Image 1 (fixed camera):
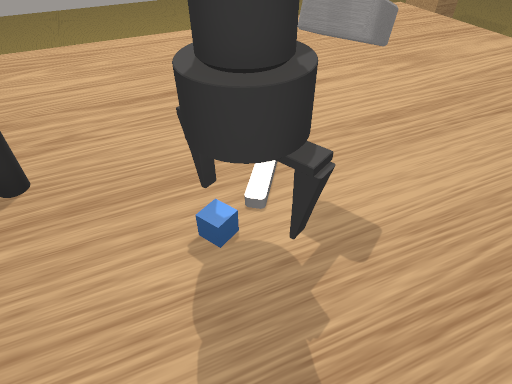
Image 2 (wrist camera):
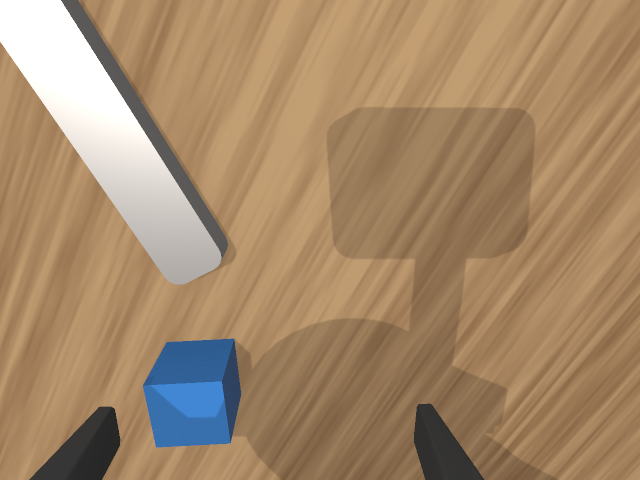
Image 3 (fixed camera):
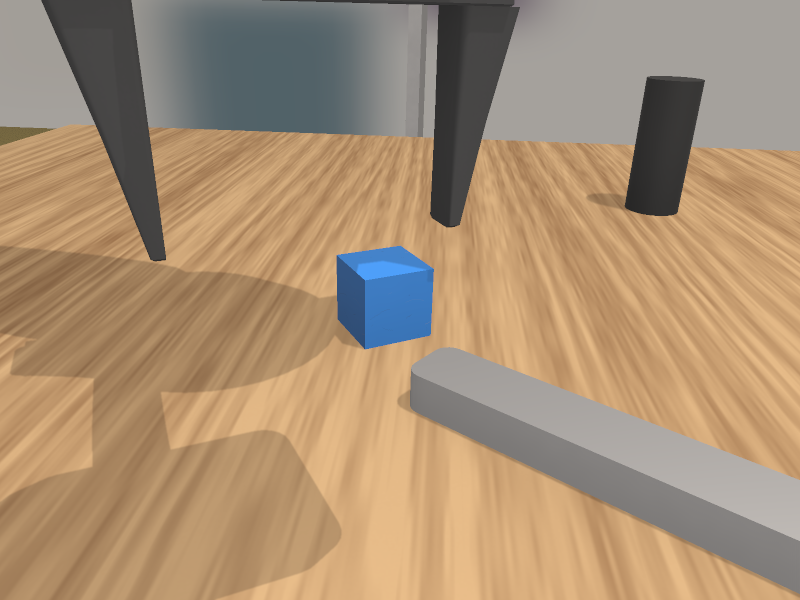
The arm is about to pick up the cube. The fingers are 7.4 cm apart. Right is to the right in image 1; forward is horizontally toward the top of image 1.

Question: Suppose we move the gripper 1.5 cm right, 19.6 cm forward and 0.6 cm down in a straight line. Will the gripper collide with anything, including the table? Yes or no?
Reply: No
